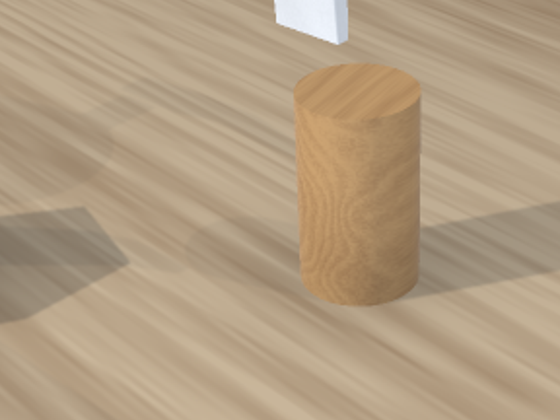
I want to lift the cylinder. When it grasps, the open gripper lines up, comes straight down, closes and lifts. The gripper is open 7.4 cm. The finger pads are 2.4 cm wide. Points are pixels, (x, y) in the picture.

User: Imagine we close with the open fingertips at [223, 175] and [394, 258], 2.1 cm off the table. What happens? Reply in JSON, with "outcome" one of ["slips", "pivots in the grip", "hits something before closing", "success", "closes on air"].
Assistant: {"outcome": "success"}
